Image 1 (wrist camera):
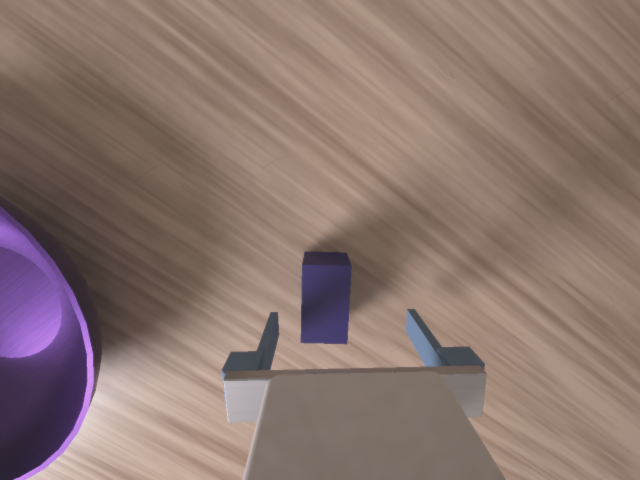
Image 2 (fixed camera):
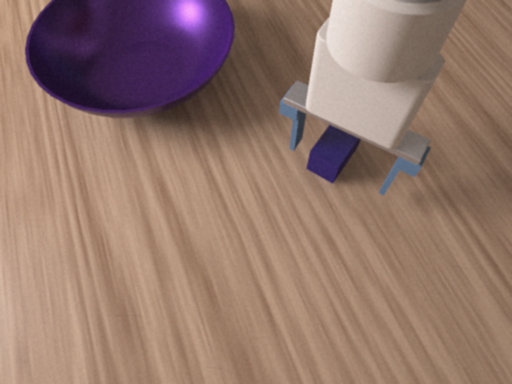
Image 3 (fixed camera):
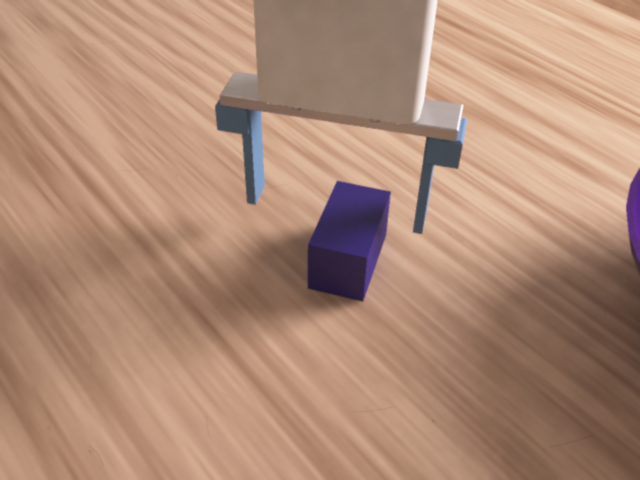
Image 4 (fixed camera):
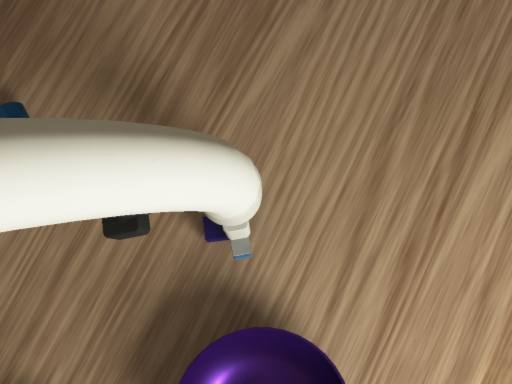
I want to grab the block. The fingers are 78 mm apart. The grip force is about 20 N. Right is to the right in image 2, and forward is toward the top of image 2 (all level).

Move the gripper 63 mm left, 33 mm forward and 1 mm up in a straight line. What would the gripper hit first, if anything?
The block
